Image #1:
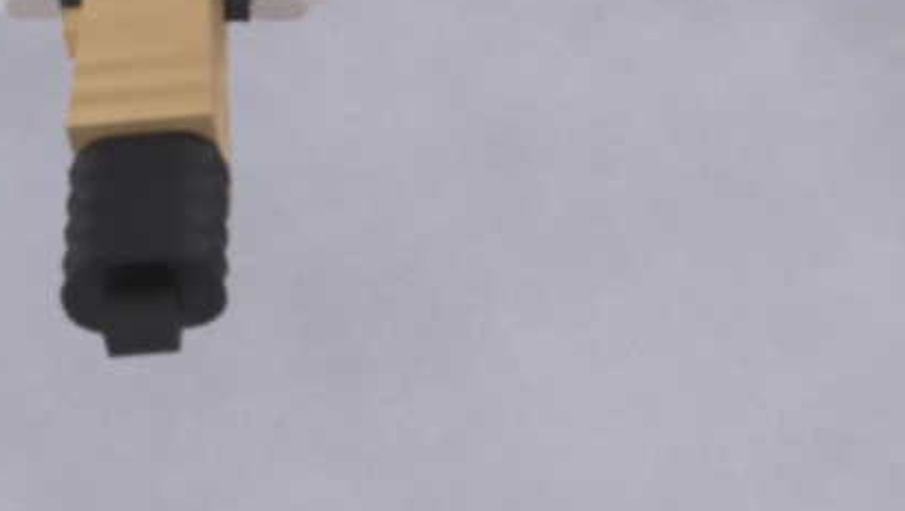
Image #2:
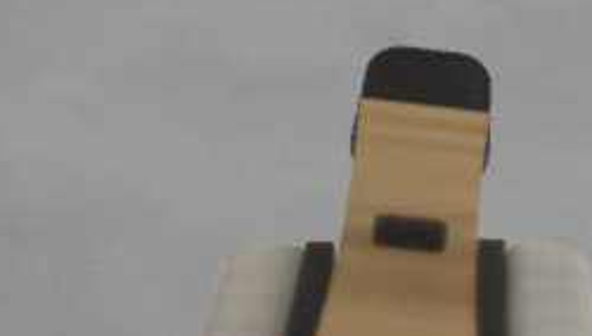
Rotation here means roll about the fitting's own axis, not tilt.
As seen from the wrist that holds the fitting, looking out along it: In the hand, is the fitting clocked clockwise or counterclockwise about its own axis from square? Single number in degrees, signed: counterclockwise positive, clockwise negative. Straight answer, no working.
-8.3
